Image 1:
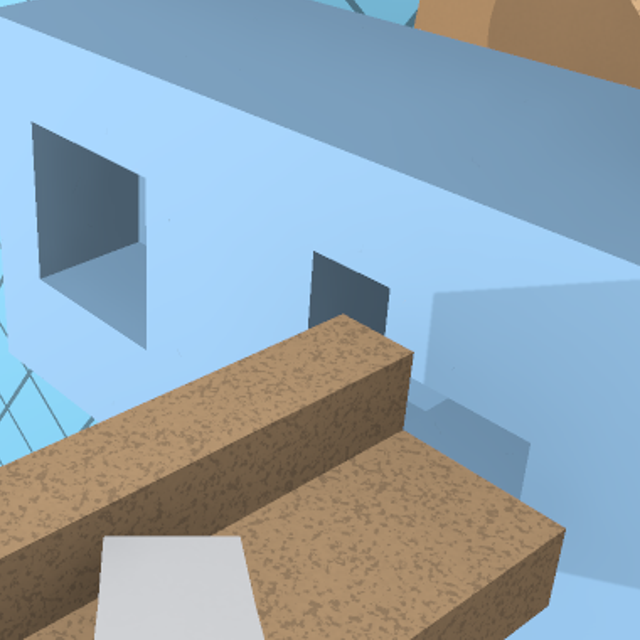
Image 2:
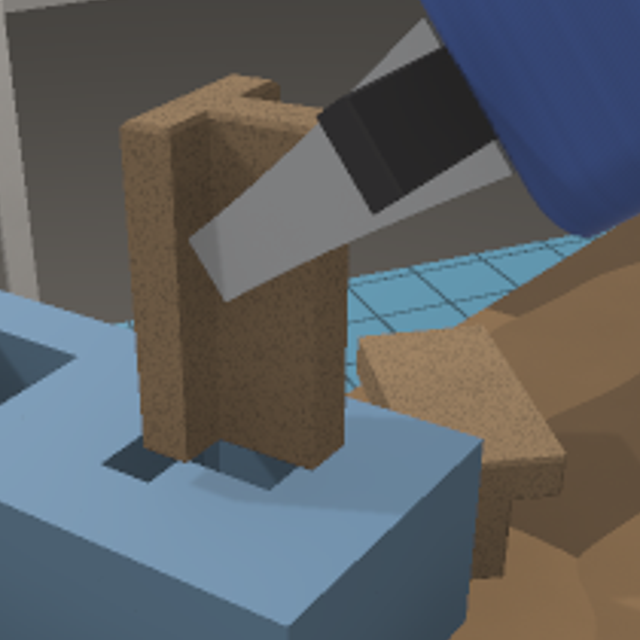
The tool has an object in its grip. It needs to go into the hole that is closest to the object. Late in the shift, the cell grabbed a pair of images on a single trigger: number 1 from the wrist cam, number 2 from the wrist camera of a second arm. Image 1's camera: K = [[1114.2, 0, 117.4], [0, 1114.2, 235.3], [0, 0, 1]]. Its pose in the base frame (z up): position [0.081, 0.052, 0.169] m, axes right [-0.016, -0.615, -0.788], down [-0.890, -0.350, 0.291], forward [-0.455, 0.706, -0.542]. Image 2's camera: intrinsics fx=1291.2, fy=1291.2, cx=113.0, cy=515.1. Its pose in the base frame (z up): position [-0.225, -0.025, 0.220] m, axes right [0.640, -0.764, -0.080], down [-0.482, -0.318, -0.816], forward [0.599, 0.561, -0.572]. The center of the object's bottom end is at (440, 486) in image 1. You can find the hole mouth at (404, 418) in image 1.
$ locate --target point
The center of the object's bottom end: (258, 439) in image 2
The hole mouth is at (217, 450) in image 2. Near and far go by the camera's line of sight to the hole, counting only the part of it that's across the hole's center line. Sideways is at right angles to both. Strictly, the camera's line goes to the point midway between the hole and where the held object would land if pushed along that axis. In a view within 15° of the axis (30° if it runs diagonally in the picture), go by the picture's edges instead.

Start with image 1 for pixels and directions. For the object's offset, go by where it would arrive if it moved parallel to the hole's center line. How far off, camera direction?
6.9 mm too close to the camera.
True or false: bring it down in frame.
False
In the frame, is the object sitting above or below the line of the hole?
Below
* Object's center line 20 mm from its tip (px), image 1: (338, 548)
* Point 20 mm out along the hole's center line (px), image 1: (310, 473)
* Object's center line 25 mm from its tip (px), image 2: (257, 340)
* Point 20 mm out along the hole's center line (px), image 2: (214, 376)
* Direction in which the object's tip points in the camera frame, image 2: [0.08, 0.83, 0.55]
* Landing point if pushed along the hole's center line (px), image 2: (259, 467)
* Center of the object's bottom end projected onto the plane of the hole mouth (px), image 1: (474, 463)
